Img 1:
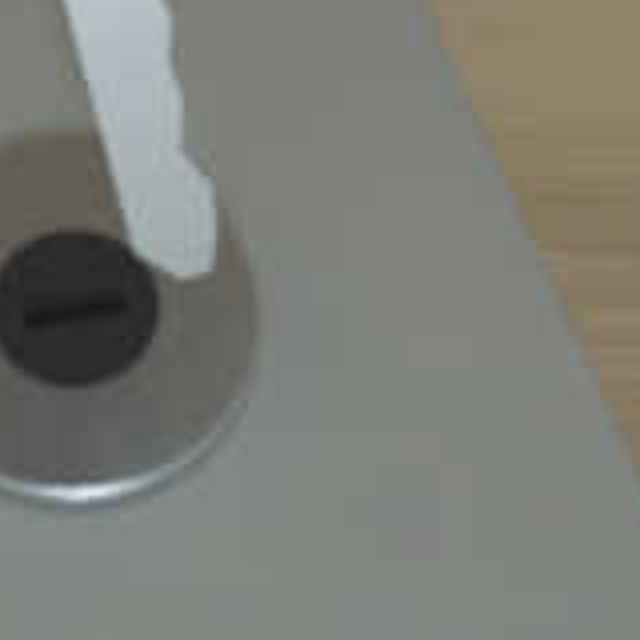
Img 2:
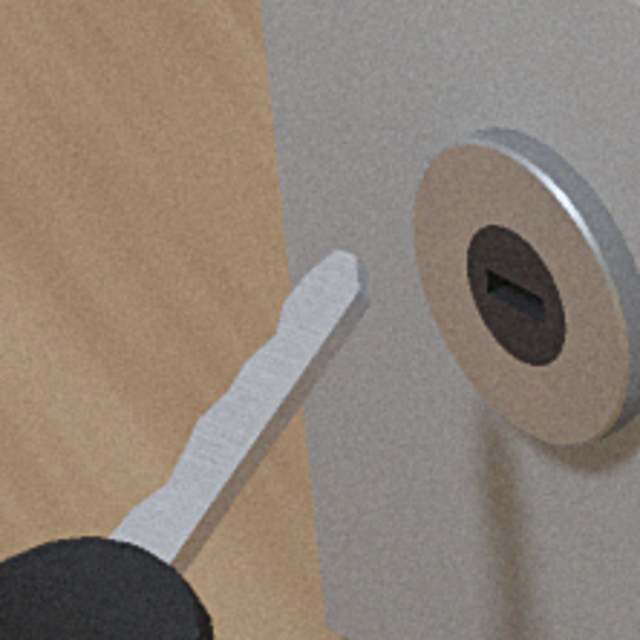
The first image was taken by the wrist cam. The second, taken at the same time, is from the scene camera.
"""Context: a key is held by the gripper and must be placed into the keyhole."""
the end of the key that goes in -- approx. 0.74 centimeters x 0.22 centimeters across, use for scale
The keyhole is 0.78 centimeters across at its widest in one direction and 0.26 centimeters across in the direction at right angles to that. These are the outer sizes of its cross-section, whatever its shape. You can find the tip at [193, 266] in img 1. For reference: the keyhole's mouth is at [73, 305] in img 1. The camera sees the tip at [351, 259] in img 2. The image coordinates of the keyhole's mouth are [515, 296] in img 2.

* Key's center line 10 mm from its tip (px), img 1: [159, 140]
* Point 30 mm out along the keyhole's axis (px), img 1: [71, 61]
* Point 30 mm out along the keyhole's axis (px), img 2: [236, 420]
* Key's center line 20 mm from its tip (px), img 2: [223, 443]
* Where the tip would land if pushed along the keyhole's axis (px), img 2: [455, 216]
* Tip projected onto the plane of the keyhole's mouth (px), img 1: [186, 348]

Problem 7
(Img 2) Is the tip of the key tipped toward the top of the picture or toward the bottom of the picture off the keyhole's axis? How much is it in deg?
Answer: 30° up

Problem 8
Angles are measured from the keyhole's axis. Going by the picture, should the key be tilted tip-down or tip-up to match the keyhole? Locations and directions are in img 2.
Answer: tip-down

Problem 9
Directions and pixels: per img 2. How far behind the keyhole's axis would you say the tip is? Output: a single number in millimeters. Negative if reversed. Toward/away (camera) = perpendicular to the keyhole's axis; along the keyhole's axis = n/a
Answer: 3

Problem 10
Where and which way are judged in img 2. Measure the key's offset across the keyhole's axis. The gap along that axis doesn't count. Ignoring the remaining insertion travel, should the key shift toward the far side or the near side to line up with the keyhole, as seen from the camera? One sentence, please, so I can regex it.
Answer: It should shift toward the near side.

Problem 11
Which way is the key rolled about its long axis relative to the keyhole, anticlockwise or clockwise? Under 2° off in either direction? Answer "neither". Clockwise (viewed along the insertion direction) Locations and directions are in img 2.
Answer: neither

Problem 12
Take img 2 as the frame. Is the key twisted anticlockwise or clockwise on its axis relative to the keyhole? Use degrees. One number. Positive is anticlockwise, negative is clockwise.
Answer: 0

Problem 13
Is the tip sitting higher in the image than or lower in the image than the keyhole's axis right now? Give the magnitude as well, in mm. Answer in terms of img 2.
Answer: 9 mm higher

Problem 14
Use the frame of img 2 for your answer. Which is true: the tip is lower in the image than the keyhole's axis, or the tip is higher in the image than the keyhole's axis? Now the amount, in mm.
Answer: 9 mm higher

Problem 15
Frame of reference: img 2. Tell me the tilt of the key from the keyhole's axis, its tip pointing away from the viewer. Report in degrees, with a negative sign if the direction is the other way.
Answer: -10

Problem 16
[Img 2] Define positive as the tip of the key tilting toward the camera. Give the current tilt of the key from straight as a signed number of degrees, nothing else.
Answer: 10

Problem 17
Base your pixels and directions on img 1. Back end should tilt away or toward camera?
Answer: toward

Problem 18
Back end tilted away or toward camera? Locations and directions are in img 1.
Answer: away
